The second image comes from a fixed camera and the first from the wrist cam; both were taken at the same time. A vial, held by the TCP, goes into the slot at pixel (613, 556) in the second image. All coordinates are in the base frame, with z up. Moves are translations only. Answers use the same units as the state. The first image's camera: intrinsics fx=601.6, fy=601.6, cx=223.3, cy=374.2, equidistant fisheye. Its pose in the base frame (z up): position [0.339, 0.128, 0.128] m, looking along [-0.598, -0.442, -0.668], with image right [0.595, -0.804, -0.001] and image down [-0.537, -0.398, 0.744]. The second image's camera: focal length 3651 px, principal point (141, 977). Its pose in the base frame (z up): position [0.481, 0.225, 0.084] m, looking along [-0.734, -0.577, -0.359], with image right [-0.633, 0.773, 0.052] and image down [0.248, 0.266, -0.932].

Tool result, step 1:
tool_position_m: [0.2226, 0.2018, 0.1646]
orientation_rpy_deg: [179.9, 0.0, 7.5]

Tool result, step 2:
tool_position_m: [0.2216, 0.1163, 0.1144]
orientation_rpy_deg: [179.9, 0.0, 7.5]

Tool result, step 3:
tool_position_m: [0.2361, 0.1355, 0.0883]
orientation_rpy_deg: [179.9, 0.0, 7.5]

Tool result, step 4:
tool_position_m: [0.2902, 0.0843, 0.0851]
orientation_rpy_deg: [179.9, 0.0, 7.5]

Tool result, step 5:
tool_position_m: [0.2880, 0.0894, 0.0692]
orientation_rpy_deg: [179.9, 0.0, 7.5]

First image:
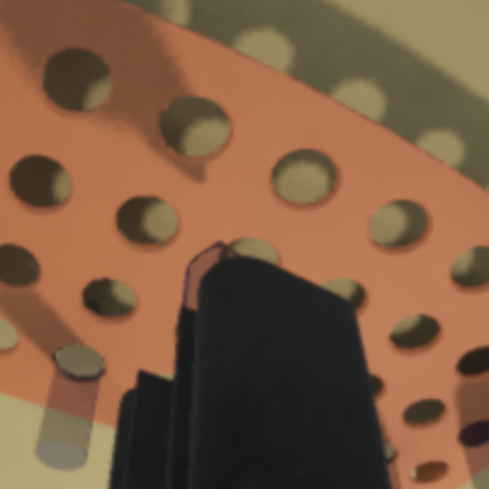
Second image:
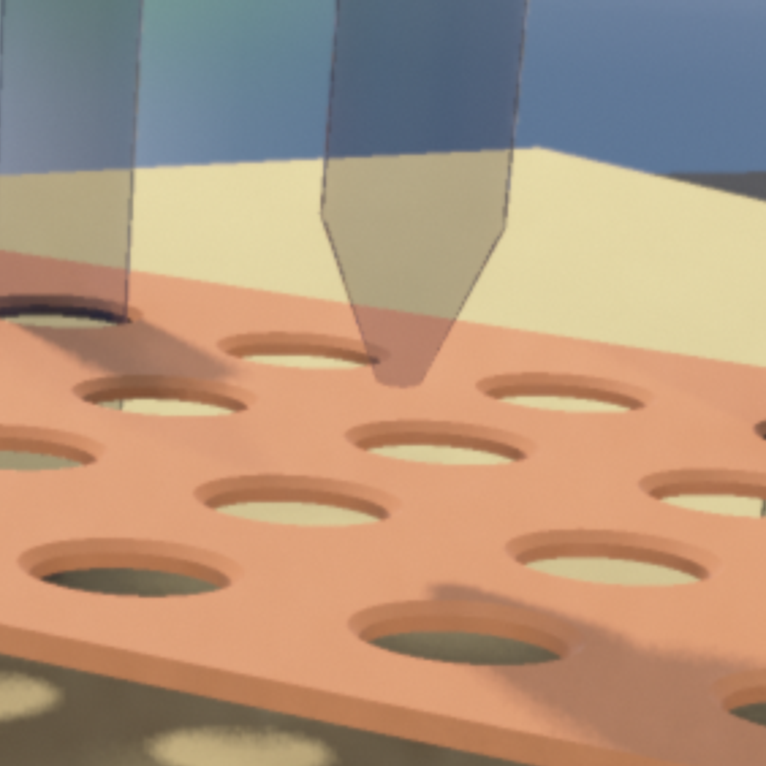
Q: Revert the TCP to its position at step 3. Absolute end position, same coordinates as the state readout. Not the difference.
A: [0.2361, 0.1355, 0.0883]
